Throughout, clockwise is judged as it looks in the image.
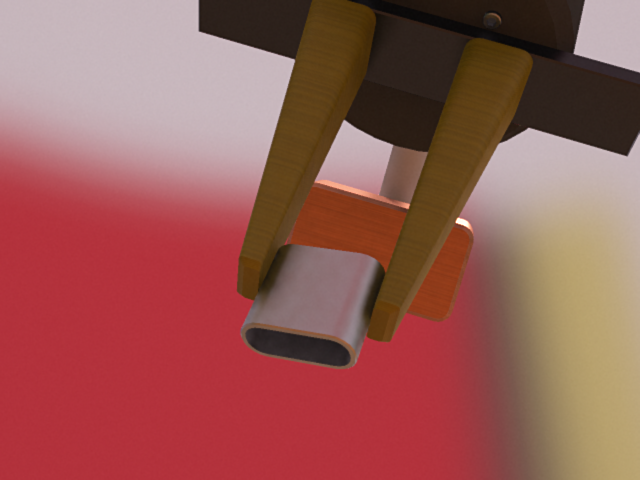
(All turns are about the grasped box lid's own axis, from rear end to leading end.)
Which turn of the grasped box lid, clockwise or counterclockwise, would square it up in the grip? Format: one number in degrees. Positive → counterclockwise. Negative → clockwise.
-15

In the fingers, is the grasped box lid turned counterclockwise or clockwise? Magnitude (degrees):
15° counterclockwise
